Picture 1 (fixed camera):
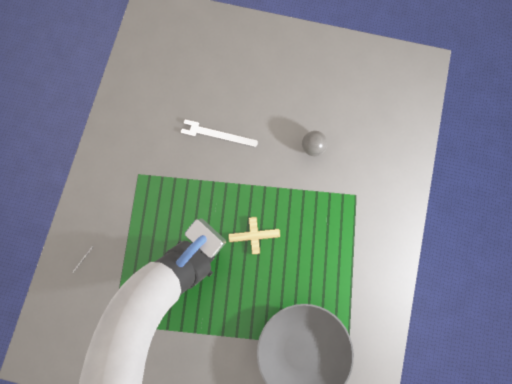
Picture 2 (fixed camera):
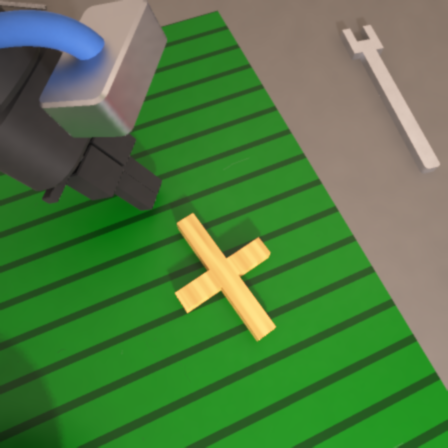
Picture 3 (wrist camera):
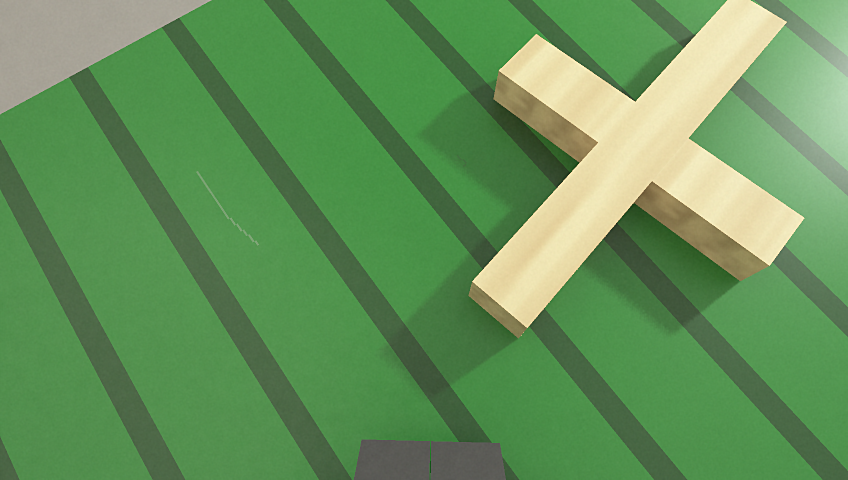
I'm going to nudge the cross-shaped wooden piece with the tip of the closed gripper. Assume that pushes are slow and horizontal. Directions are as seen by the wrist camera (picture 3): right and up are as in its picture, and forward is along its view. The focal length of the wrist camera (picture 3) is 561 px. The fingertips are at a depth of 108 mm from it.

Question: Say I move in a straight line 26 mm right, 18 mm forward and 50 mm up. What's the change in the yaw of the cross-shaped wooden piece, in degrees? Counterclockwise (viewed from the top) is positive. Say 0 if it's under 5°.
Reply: -15

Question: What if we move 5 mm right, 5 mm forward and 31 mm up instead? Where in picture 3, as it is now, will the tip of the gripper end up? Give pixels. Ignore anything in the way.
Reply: (454, 297)
